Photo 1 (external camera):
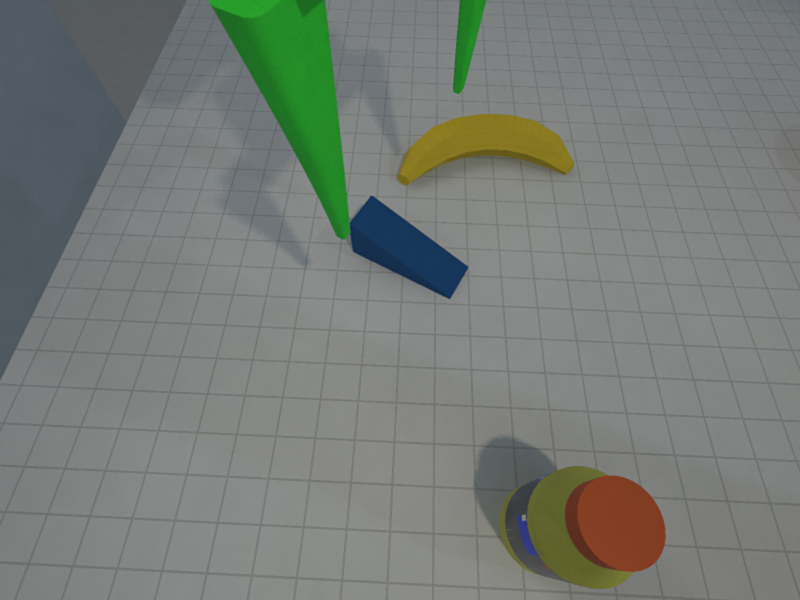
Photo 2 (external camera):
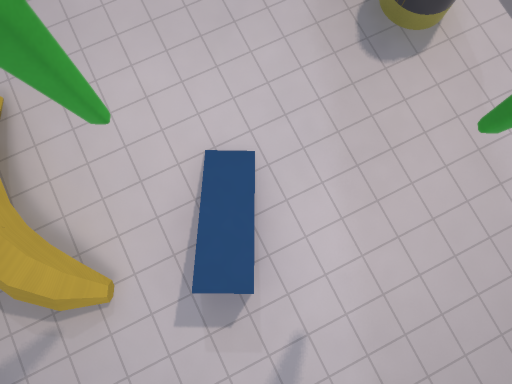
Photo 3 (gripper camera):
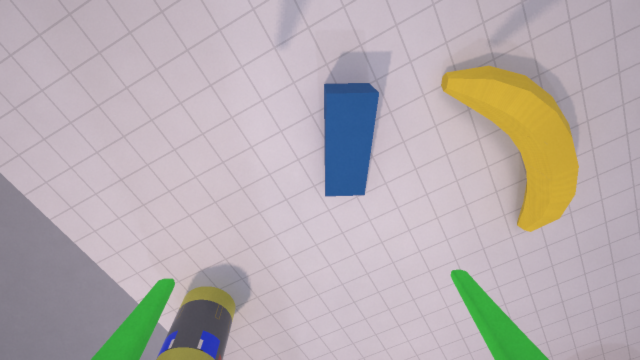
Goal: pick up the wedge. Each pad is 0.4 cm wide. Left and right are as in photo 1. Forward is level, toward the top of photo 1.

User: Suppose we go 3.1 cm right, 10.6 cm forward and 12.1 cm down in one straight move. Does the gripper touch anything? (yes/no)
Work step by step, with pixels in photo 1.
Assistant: Path of the gripper's tip: (407, 155) to (441, 174)
Height above the table: 12.3 cm to 0.2 cm
After 13.0 cm, a finger hits the banana at (470, 128).
Answer: yes
